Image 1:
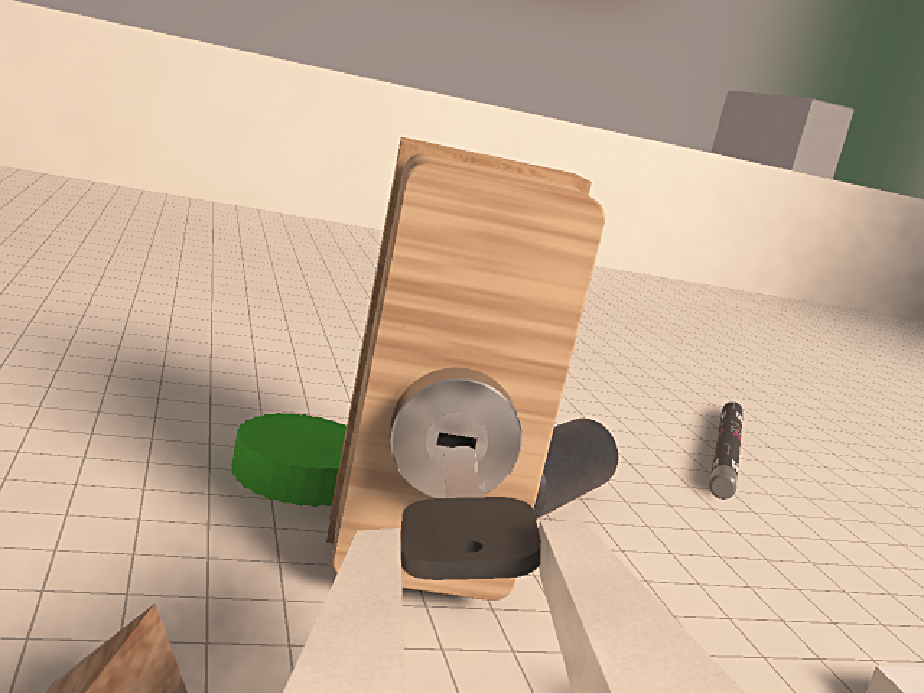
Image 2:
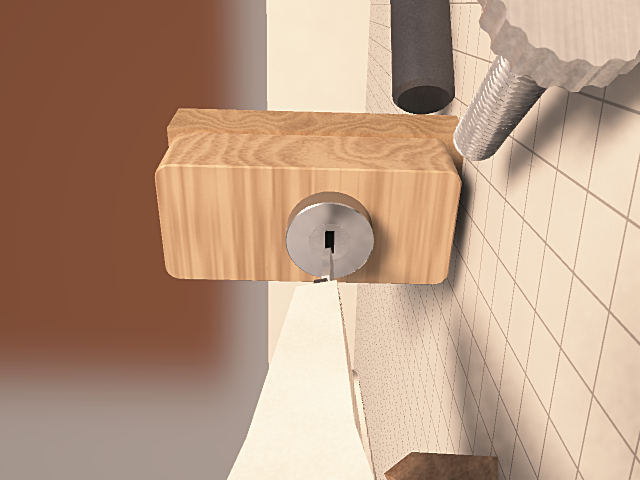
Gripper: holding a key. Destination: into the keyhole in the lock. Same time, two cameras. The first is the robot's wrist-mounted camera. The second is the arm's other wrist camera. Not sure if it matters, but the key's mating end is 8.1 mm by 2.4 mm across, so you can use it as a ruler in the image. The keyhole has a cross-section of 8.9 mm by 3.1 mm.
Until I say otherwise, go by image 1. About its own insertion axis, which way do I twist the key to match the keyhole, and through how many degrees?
Clockwise, through 13 degrees.

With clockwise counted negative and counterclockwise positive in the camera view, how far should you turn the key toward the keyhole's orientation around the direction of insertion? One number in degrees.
-13°

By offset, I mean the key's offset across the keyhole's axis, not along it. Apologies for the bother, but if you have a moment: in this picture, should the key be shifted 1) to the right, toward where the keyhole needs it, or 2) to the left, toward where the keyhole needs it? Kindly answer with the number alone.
2

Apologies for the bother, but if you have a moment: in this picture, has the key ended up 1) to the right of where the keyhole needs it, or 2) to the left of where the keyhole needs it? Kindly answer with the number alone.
1

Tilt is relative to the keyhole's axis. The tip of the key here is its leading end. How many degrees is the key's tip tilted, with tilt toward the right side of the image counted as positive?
2°
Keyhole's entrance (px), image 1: (457, 441)
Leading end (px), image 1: (462, 451)
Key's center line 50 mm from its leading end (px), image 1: (472, 567)
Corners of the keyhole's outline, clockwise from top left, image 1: (439, 431), (477, 438), (474, 451), (436, 444)
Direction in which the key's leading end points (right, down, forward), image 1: [-0.04, -0.27, 0.96]
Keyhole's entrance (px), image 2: (329, 242)
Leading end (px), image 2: (327, 251)
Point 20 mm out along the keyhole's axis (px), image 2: (329, 275)
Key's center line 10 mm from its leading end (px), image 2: (327, 269)
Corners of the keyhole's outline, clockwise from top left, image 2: (325, 230), (334, 230), (333, 253), (324, 253)
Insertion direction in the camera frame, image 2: [0.00, -0.51, 0.86]
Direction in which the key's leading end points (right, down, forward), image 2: [0.00, -0.54, 0.84]
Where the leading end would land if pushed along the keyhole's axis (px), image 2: (327, 240)
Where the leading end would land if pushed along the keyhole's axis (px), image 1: (460, 439)

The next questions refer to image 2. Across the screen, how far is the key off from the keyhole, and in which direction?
1 mm to the left

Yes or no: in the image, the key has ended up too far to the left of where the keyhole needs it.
Yes
